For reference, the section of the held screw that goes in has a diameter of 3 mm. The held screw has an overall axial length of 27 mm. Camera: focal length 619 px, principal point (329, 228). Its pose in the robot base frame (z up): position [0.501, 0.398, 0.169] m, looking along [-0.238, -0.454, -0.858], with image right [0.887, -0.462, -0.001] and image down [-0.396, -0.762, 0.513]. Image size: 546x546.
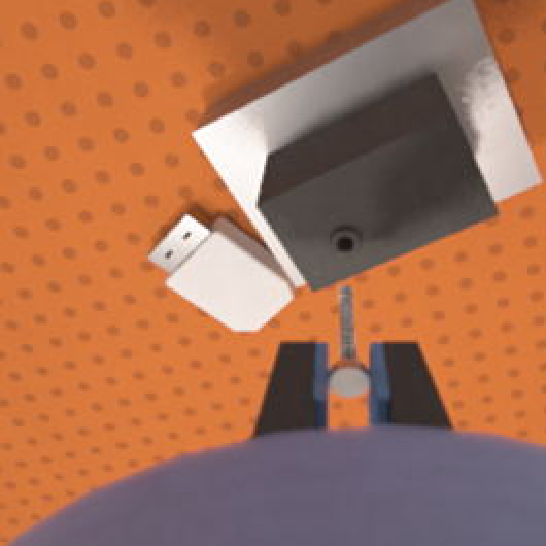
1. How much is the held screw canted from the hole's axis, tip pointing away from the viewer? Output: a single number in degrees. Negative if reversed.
0.0
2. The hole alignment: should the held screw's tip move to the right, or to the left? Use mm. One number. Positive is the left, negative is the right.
-0.3
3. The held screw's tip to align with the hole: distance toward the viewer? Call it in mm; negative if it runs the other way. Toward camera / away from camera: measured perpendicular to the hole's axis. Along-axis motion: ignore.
3.6
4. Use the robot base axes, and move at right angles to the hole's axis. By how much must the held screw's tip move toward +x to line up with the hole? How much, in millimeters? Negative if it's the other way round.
1.8
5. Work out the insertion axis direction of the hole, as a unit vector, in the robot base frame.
[0.00, 0.00, -1.00]
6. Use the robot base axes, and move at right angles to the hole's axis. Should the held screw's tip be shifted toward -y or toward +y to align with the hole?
+y
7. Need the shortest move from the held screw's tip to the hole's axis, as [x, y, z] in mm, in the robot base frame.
[1.8, 3.1, 0.0]
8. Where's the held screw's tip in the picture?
(345, 289)
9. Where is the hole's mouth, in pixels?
(345, 244)
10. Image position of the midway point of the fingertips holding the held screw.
(348, 376)
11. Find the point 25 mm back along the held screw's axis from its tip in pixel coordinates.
(348, 373)
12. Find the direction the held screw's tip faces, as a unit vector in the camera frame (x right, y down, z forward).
[0.00, -0.51, 0.86]
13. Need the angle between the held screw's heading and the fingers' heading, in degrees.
11.2 deg
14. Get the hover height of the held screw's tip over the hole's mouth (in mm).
12.4 mm
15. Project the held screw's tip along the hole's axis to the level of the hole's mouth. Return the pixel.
(344, 257)
